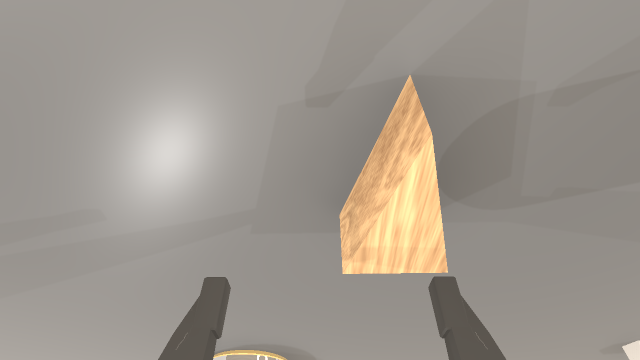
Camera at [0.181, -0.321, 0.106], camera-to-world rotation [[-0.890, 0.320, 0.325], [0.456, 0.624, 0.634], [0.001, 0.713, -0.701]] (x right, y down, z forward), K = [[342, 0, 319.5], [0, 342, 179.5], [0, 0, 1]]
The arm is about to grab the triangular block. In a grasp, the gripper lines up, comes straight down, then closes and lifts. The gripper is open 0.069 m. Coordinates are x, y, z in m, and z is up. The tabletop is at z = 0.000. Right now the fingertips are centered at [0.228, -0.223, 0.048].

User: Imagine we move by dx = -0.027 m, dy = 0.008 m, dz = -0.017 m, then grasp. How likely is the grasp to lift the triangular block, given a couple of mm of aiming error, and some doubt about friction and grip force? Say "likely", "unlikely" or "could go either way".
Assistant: could go either way

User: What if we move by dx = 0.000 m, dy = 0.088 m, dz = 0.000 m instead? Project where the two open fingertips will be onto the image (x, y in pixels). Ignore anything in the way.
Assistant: [337, 357] and [473, 357]

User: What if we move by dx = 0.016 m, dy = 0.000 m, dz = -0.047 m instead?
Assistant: [220, 194] and [372, 194]
